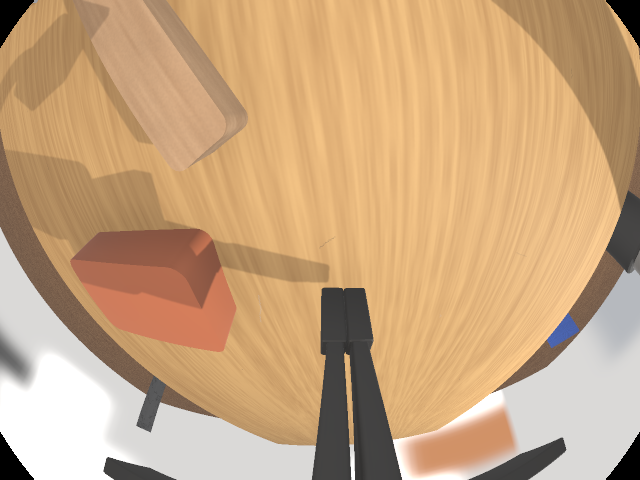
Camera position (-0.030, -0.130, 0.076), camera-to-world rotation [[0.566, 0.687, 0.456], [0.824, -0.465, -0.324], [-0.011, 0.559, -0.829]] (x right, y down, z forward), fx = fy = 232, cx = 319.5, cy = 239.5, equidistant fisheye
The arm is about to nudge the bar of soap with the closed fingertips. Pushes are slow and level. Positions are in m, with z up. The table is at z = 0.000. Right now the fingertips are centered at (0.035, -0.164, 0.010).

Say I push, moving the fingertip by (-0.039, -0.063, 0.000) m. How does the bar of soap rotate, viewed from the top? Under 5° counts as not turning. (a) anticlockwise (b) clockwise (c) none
c

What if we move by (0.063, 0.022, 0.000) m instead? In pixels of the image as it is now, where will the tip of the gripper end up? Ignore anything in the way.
(429, 336)
